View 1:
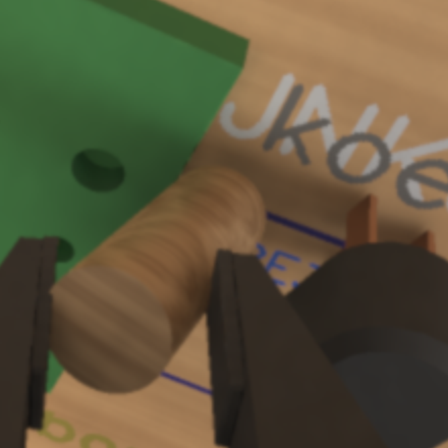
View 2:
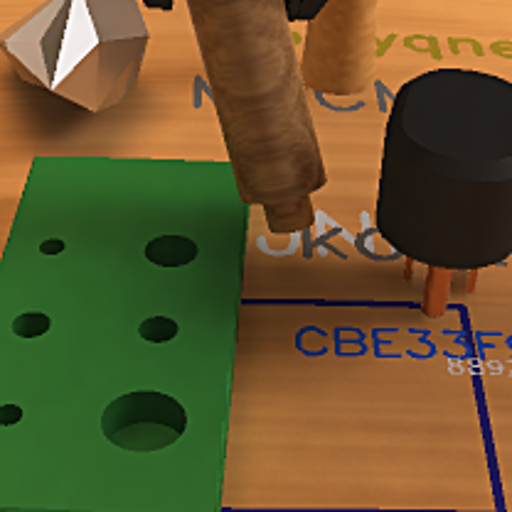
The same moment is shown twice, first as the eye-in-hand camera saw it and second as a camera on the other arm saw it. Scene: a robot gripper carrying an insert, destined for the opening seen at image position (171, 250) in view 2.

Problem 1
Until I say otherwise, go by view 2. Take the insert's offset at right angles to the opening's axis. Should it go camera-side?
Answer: Yes.
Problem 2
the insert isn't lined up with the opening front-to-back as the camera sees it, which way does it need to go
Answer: forward, toward the camera
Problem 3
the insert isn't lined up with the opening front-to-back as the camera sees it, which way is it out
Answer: back, away from the camera
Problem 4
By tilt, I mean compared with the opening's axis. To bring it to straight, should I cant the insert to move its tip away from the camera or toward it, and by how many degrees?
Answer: Tip away from the camera, 18°
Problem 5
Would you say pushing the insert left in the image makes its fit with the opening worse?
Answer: No
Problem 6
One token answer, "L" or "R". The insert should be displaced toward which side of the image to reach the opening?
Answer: L
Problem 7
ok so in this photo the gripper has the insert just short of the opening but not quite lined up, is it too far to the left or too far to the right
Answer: too far to the right
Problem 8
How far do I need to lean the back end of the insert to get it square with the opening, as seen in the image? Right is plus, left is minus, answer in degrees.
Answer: 15°
